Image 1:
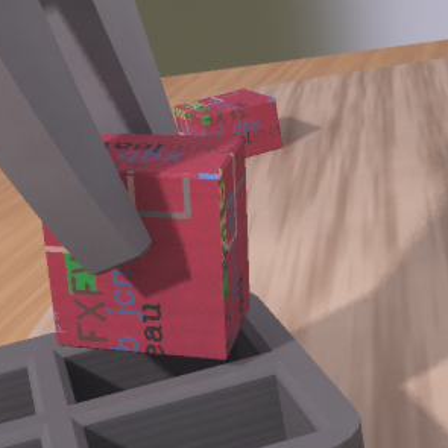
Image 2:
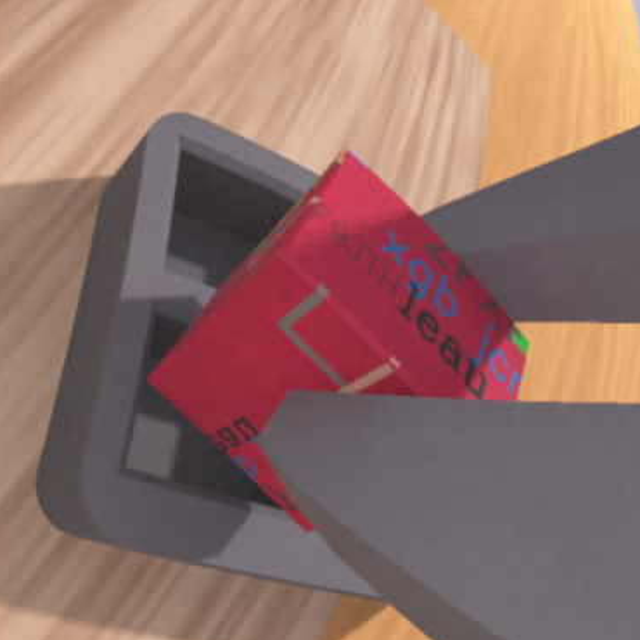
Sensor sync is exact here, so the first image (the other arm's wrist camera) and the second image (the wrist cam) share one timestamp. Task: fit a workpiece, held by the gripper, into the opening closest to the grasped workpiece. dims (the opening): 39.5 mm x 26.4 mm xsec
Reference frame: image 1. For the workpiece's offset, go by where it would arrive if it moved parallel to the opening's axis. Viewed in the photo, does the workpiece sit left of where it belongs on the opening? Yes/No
No
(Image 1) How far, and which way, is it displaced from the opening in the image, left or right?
0.8 mm right
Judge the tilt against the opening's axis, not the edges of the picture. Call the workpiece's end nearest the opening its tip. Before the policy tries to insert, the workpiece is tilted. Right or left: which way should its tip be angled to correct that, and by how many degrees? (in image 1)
Right, 7 degrees
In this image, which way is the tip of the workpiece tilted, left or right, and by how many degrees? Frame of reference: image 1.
Left, 7 degrees
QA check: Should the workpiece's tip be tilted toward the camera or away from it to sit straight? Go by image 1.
The tip should be tilted 6° toward the camera.
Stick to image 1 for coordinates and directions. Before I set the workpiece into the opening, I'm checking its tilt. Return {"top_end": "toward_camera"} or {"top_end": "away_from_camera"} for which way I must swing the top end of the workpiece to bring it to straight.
{"top_end": "away_from_camera"}
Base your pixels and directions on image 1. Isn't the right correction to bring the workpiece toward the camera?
No
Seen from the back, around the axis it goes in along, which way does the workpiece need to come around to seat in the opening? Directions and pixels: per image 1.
Counterclockwise
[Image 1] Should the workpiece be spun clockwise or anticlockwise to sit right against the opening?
anticlockwise
